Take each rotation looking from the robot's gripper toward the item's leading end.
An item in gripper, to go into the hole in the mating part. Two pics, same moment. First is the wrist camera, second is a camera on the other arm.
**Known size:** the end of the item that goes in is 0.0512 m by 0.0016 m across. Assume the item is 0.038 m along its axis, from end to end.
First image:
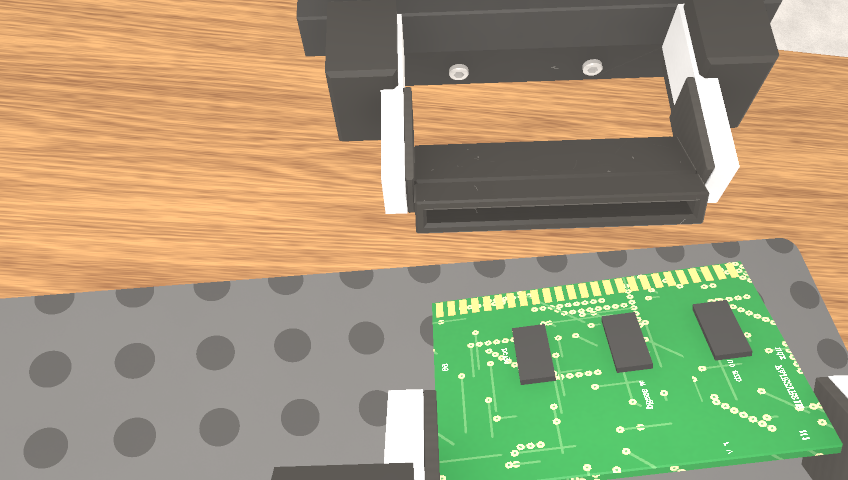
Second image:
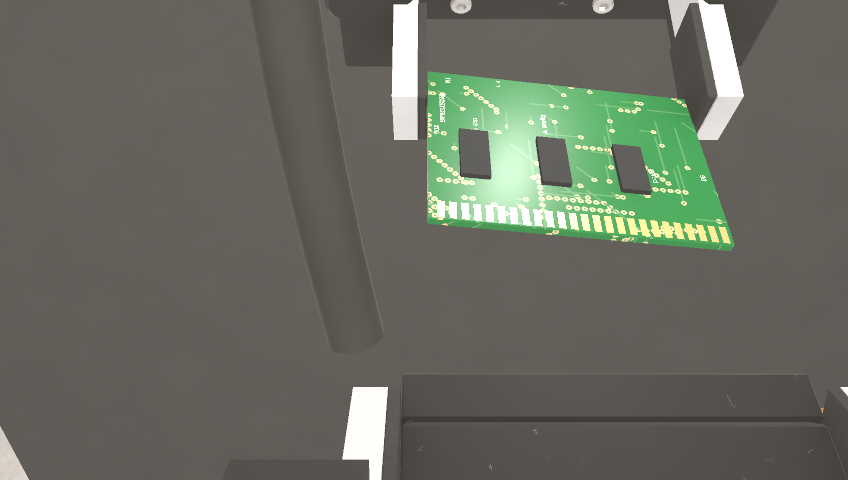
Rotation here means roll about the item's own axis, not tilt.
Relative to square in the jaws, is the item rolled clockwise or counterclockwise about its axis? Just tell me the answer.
counterclockwise

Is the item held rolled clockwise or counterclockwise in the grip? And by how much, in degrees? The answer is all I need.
counterclockwise, 8°
